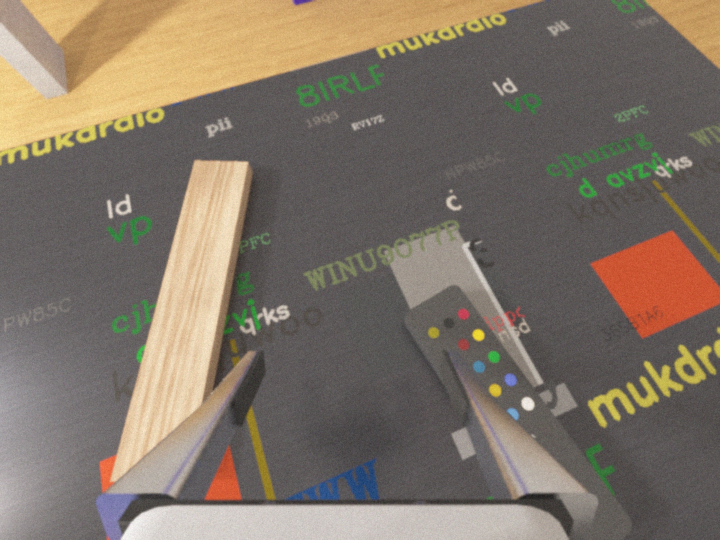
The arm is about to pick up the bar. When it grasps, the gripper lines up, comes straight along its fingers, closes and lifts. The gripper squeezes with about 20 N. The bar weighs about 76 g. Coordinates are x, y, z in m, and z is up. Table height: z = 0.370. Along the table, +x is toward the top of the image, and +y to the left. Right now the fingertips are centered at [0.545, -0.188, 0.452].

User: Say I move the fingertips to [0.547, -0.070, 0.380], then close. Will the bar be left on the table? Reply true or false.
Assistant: false
